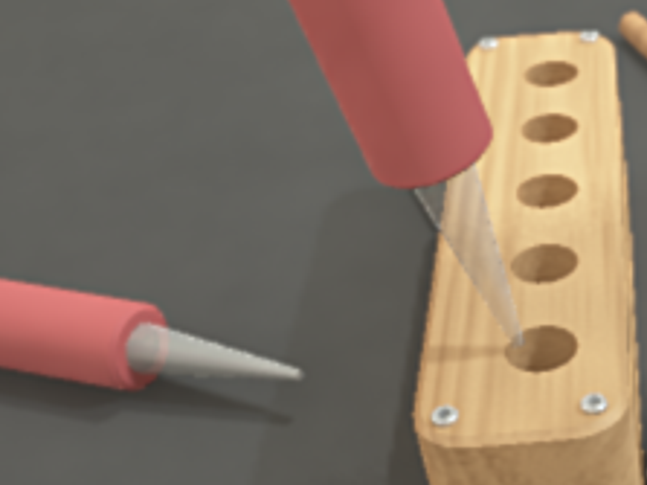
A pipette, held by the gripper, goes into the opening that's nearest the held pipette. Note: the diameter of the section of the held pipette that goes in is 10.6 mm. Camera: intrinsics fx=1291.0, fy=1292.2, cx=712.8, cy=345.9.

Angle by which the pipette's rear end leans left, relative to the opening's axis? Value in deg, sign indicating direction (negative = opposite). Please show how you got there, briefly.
Leading end at (518, 343)
50 mm back along its center line: (403, 83)
If it were straight, that would be at (470, 70)
The difference has a component of 68.0 px left
At about 7.2 px/mm, that's 68.0 / 7.2 = 9.4 mm
Its rear end leans asin(9.4 / 50) = 11° that way, so its leading end points right
Answer: +11
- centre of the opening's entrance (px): (541, 348)
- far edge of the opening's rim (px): (537, 326)
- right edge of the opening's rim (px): (578, 342)
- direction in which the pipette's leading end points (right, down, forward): [0.23, 0.73, 0.64]
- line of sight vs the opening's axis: 51°
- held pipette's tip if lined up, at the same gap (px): (540, 342)
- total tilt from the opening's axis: 11°
